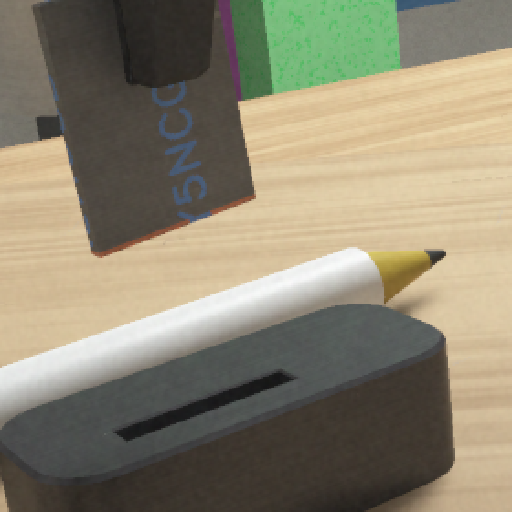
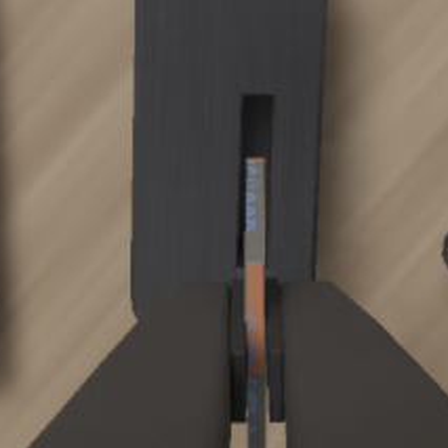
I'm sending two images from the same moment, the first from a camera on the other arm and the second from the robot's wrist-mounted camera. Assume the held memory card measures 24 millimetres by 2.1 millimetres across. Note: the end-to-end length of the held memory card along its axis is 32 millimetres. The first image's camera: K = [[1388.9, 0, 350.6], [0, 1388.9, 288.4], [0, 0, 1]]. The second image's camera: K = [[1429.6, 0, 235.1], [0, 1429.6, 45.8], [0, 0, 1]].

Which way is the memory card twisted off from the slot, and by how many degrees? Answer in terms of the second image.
Counterclockwise, 2°

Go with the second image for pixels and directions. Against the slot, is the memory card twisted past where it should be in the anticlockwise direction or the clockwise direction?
anticlockwise

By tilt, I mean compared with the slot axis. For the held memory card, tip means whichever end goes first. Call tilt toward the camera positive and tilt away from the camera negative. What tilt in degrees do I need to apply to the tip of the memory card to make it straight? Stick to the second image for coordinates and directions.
-4°

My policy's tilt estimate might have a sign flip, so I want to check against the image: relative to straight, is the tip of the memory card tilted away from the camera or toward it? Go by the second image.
The tip is tilted toward the camera.

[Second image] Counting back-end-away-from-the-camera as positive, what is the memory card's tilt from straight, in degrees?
4 degrees
